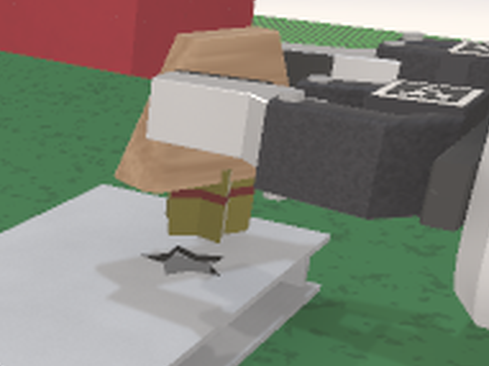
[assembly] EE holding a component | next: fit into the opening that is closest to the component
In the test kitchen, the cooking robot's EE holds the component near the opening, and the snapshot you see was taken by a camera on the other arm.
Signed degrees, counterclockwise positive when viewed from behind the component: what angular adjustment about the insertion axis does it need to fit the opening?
+25.7

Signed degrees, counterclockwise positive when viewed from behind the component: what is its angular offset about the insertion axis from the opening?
-25.7

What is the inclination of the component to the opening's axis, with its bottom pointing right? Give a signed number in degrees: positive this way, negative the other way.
0.0

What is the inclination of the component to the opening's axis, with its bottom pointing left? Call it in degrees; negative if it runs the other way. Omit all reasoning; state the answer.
0.0
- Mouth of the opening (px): (185, 261)
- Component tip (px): (202, 228)
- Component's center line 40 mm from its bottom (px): (223, 71)
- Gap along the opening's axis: 9 mm
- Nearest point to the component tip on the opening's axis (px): (189, 228)
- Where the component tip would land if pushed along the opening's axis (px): (197, 261)
